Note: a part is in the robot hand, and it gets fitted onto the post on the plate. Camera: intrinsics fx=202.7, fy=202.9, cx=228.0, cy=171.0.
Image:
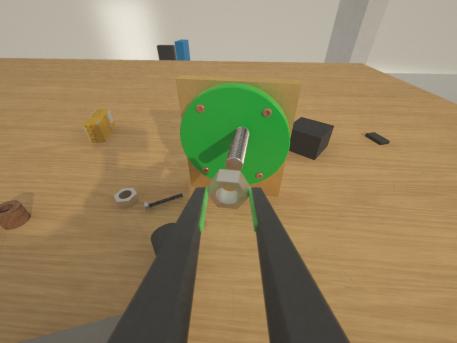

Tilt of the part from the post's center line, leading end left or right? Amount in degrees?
2° left
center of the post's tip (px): (233, 165)
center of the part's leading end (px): (229, 183)
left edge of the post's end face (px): (225, 162)
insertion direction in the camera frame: [0.17, -0.60, 0.78]
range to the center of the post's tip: 13.0 cm
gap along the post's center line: 19 mm
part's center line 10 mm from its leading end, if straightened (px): (226, 195)
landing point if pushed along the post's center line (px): (234, 164)
